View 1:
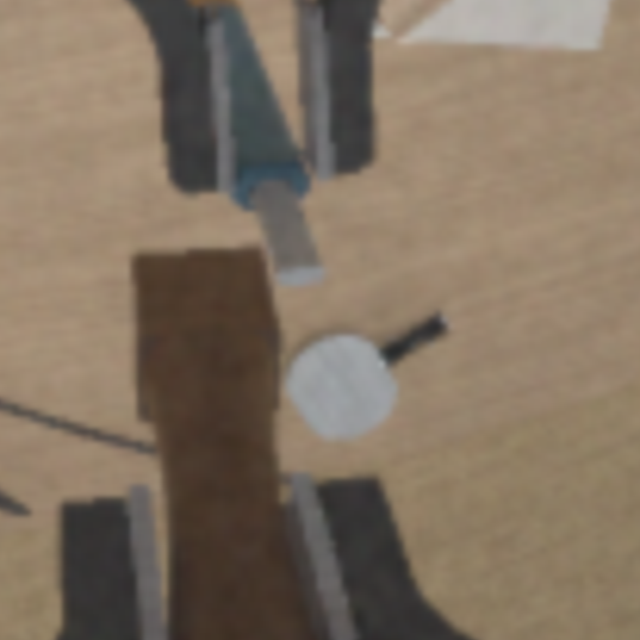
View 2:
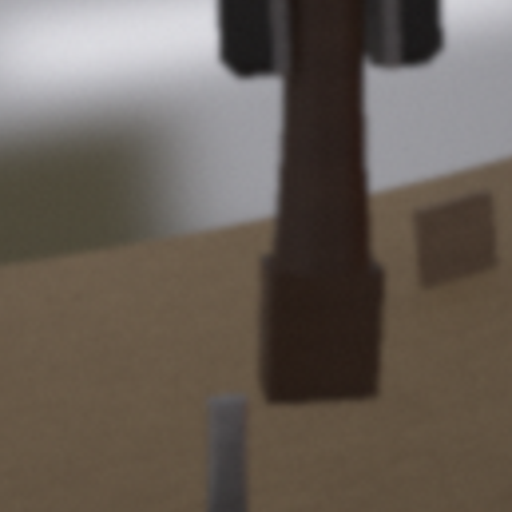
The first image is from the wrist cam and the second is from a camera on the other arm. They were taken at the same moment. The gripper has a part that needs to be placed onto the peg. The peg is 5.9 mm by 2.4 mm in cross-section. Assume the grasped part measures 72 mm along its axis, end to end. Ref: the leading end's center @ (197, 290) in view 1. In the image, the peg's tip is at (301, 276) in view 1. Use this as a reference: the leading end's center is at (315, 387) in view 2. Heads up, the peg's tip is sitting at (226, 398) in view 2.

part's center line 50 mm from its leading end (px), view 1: (231, 567)
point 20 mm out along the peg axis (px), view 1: (332, 367)
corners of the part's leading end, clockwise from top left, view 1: (131, 251), (263, 244), (261, 327), (132, 333)
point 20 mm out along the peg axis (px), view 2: (224, 261)
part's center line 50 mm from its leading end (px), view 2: (322, 26)
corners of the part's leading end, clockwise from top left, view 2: (256, 375), (361, 369), (379, 399), (265, 406)
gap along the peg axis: 0.5 mm
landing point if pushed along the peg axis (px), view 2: (315, 390)
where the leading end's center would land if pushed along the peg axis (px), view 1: (197, 288)

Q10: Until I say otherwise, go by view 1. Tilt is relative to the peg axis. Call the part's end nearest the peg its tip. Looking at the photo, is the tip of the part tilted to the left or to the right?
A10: To the right.

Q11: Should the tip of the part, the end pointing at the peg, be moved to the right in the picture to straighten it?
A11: No

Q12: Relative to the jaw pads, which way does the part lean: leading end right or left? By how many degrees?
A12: right, 2°

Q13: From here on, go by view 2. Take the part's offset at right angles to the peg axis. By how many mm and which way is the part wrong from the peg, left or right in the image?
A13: 12.2 mm right

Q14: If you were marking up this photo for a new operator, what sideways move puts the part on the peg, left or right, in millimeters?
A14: Left, 12.2 mm
